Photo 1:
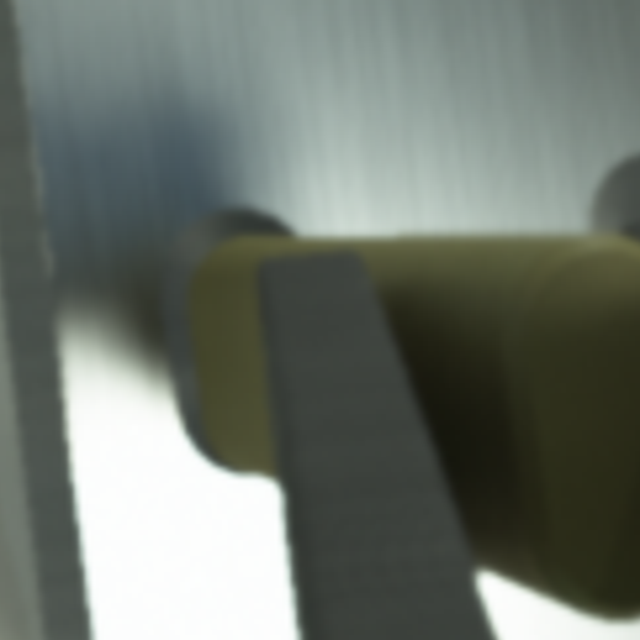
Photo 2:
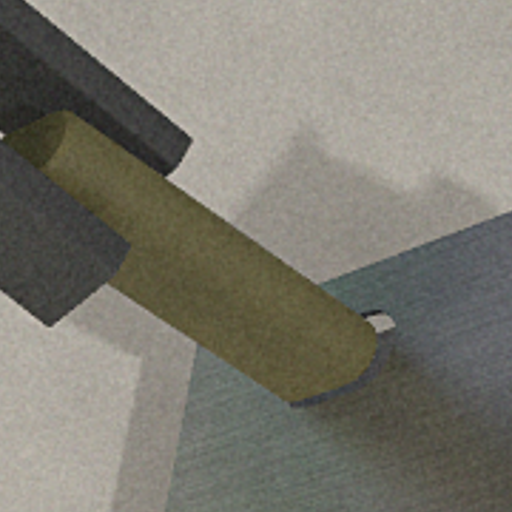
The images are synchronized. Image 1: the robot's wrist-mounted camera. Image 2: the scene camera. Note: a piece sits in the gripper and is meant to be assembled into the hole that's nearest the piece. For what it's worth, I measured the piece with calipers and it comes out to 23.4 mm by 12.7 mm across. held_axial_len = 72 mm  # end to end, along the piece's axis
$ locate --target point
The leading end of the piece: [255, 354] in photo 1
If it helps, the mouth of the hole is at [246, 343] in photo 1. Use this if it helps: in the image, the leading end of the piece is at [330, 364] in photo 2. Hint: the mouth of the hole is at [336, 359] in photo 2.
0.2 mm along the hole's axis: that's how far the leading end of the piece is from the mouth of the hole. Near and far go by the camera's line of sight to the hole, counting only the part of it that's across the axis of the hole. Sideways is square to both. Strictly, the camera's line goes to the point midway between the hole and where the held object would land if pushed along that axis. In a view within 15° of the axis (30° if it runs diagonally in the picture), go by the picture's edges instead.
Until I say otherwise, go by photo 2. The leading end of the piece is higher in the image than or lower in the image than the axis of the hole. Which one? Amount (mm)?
1.3 mm lower
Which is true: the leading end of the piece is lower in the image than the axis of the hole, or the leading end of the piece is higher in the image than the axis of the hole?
lower
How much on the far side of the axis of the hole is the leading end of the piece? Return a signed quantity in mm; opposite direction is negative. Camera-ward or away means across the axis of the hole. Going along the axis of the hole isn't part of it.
0.6
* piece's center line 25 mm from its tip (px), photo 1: [343, 372]
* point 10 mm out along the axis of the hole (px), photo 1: [278, 348]
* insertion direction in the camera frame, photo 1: [-0.31, 0.06, 0.95]
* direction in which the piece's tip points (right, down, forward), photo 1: [-0.31, 0.06, 0.95]
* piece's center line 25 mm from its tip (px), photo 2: [230, 295]
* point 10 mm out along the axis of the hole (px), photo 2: [297, 332]
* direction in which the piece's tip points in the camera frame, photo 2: [0.68, 0.45, 0.58]
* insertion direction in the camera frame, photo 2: [0.68, 0.45, 0.57]
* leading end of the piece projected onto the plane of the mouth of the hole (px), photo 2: [330, 364]
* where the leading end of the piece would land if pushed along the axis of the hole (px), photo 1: [254, 354]
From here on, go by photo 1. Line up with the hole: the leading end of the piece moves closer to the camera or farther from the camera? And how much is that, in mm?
1.0 mm closer
